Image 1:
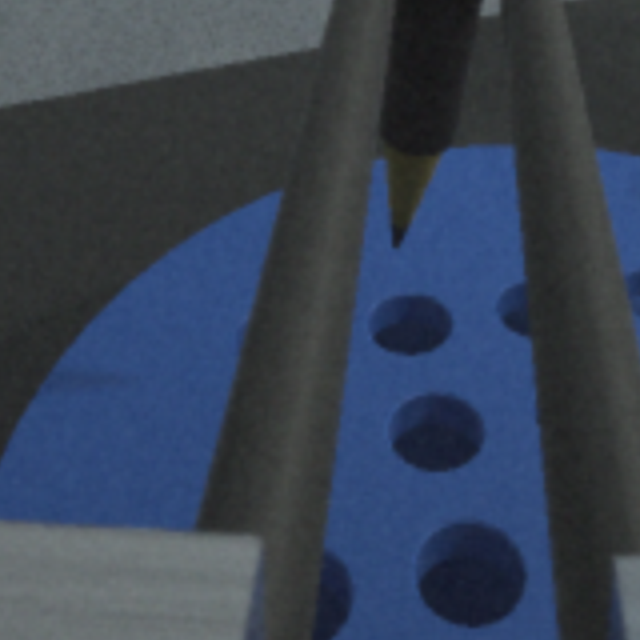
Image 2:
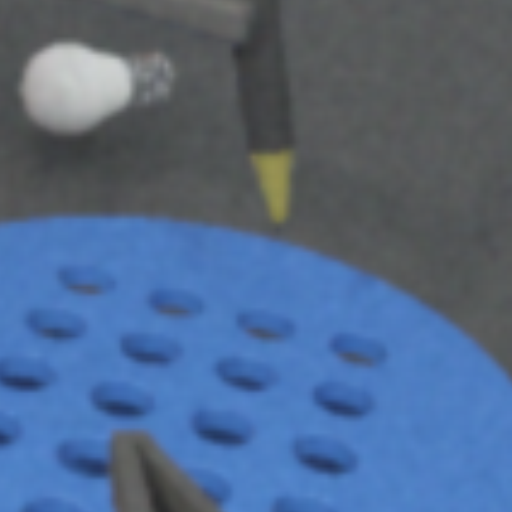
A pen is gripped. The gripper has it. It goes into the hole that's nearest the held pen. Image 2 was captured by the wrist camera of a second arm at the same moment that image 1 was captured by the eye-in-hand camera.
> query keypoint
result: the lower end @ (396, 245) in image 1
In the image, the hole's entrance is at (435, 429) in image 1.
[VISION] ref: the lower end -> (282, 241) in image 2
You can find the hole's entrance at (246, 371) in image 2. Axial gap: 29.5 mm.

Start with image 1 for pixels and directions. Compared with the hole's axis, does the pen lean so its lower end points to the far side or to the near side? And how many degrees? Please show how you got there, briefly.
If it were straight, the pen would be seen about 53° from end-on
It's seen about 40° from end-on
Its top leans 53 - 40 = 13° to the near side, so its lower end points to the far side
Final answer: 13° to the far side
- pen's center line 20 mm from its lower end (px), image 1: (414, 138)
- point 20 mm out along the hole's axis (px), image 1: (437, 308)
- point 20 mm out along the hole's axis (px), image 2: (262, 291)
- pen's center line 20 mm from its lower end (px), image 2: (271, 154)
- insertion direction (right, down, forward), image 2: [-0.05, 0.82, 0.57]
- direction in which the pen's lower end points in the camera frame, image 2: [0.21, 0.82, 0.53]
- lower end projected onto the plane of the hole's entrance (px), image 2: (258, 360)
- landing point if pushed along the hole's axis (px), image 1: (394, 425)
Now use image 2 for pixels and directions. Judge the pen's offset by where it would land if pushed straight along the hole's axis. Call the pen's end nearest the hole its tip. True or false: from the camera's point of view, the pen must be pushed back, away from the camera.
False
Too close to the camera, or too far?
Too far.
